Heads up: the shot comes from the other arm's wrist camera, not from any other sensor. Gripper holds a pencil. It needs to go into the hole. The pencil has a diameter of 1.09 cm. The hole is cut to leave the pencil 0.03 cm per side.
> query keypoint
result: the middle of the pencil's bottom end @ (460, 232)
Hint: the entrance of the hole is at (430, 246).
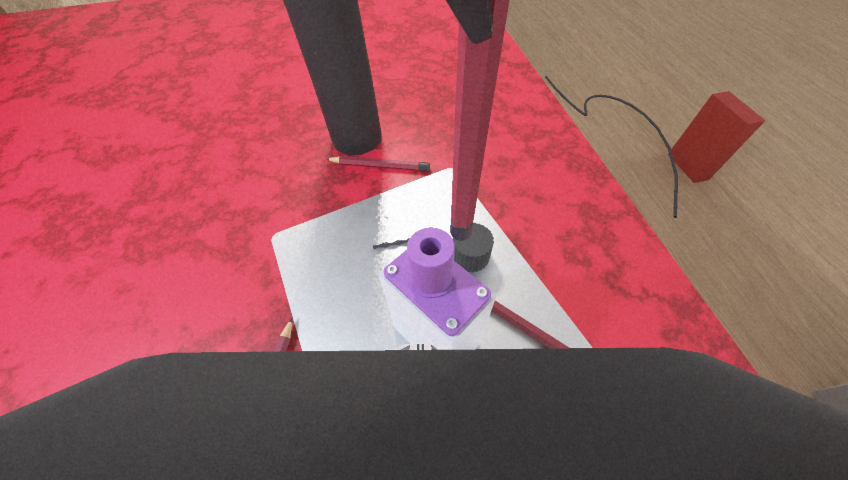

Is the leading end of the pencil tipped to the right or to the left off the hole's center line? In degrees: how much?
0.7° right

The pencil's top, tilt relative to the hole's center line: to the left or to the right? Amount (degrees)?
0.7° left

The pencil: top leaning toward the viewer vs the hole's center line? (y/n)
yes

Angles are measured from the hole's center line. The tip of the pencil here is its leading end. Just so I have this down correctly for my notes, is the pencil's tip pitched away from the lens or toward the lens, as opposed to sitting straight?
Away

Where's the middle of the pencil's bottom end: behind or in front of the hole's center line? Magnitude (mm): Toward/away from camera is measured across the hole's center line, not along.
0.5 mm in front

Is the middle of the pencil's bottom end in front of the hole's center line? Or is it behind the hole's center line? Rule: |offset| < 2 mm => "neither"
neither

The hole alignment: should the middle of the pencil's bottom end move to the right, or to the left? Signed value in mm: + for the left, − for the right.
15.5

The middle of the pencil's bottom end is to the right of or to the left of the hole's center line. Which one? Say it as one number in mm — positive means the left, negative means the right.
-15.5

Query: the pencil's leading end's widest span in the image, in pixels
18

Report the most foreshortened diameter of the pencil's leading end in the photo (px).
15

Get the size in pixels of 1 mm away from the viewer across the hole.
1.5

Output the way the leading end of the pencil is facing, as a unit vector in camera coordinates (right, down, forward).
[0.05, 0.45, 0.89]

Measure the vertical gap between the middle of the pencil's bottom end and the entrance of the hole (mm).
15.1

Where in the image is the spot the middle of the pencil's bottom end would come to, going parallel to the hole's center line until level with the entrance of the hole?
(459, 247)

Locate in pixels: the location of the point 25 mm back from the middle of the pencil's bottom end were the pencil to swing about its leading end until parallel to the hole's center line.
(464, 199)

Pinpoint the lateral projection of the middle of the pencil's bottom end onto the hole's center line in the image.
(430, 230)
